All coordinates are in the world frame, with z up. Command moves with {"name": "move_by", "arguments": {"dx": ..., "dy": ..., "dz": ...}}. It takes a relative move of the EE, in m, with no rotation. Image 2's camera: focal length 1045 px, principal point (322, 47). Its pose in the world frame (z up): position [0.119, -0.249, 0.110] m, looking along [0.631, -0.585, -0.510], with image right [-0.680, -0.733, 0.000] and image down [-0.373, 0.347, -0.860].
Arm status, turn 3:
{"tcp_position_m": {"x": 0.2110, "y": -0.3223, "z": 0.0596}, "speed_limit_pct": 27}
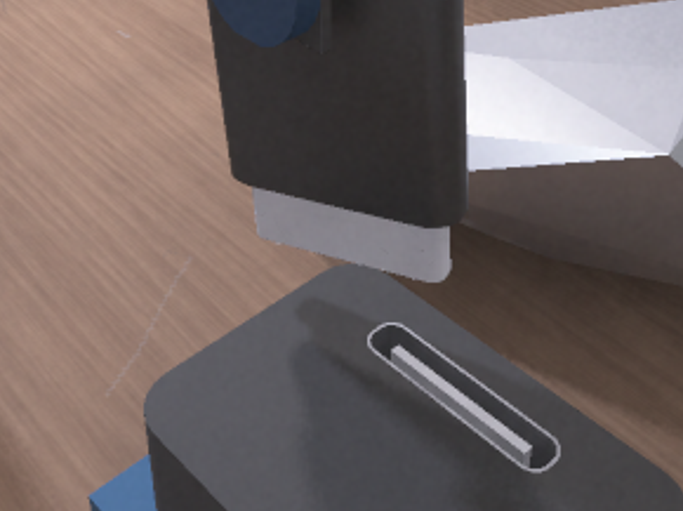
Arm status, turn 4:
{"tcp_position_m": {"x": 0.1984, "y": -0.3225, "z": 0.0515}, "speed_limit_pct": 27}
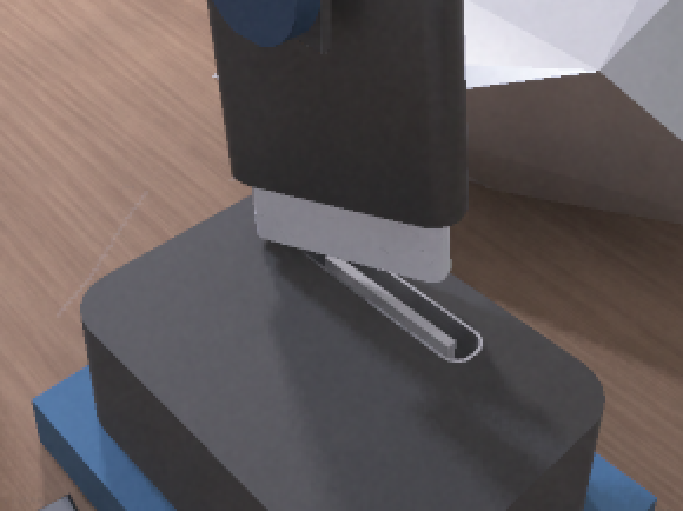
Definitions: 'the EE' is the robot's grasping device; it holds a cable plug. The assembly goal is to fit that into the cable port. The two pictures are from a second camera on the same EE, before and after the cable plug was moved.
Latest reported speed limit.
27%
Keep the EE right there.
{"name": "move_by", "arguments": {"dx": 0.0000, "dy": 0.0000, "dz": 0.0000}}
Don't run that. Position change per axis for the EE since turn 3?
{"x": -0.0126, "y": -0.0002, "z": -0.0081}
